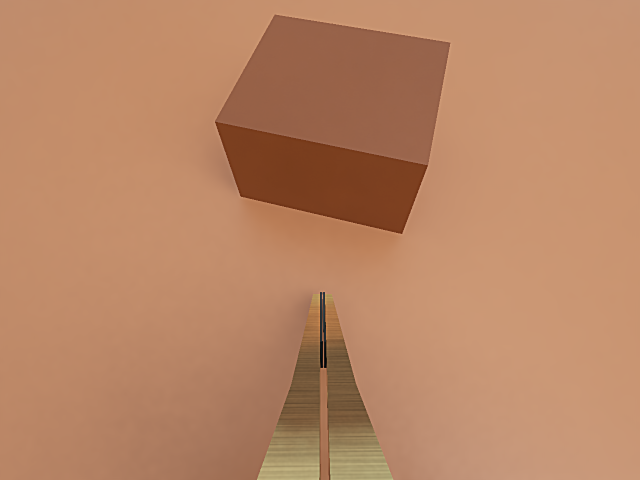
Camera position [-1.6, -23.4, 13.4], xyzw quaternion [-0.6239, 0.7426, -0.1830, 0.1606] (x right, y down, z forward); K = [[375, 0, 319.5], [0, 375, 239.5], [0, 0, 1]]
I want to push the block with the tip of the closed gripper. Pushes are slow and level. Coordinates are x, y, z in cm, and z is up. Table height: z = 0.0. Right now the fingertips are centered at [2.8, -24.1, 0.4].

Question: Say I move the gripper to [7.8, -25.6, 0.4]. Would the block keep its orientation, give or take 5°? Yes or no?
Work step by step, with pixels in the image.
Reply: The push goes from [322, 303] to [336, 184].
In the image, it goes mostly up.
The center of mass is at [338, 124]. Projected to the push's height, it's at [337, 153].
The push's line passes through the center of mass.
Pushing up, through the center of mass, slides it with almost no turn.
Answer: Yes
